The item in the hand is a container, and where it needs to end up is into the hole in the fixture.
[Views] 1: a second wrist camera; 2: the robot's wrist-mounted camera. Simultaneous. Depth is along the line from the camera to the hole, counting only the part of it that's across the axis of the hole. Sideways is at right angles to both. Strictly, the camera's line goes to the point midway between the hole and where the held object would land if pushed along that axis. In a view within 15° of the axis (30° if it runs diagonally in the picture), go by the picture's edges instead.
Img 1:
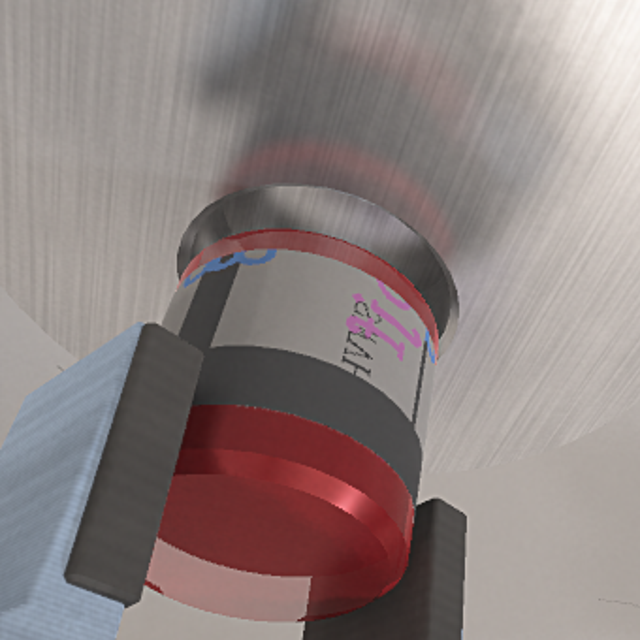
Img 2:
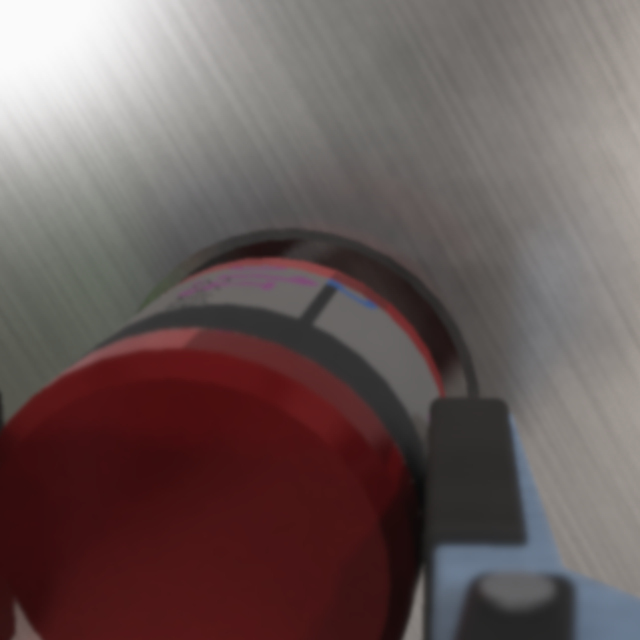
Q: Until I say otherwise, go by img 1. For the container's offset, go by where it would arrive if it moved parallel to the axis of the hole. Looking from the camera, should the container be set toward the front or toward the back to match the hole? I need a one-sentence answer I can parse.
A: It should be set toward the back.

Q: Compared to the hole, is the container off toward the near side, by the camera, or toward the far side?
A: Toward the near side, 0.8 mm.

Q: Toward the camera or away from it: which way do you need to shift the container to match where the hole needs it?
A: Away
